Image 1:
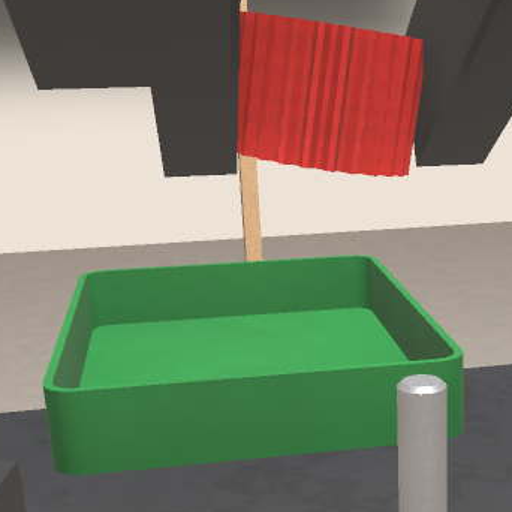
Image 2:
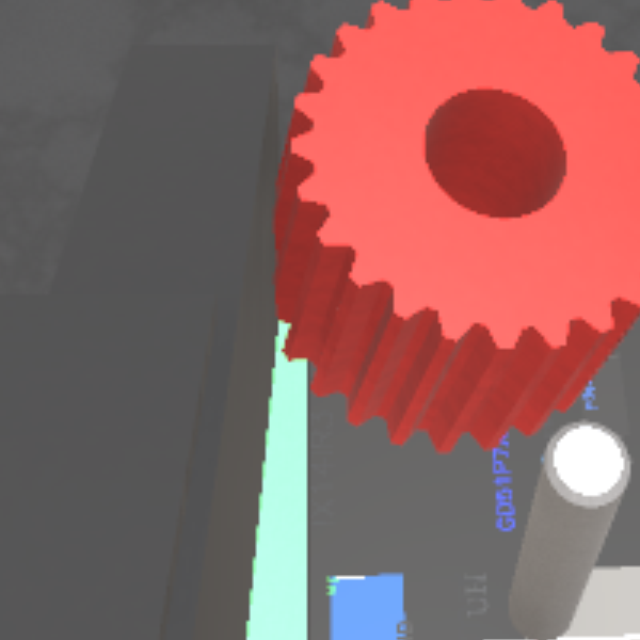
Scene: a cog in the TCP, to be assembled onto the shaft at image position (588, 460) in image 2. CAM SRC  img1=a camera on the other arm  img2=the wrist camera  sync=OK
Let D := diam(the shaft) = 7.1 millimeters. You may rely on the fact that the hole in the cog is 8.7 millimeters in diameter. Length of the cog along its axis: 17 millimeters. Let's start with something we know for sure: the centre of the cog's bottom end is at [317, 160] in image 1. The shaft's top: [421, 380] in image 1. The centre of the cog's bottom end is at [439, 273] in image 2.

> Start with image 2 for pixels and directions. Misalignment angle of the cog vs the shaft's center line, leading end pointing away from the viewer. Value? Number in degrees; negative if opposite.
-2.5

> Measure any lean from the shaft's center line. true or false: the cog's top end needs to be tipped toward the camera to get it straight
true

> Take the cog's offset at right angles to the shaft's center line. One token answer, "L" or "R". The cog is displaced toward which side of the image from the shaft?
L

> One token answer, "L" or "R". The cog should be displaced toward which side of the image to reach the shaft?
R
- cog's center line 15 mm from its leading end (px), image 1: [332, 41]
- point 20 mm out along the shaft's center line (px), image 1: [420, 240]
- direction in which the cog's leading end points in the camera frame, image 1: [-0.15, 0.95, 0.29]
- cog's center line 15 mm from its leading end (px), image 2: [488, 166]
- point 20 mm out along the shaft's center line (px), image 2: [618, 368]
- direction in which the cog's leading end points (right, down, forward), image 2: [-0.17, 0.60, 0.78]
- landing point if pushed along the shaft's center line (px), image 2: [428, 431]
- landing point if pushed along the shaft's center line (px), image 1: [326, 382]
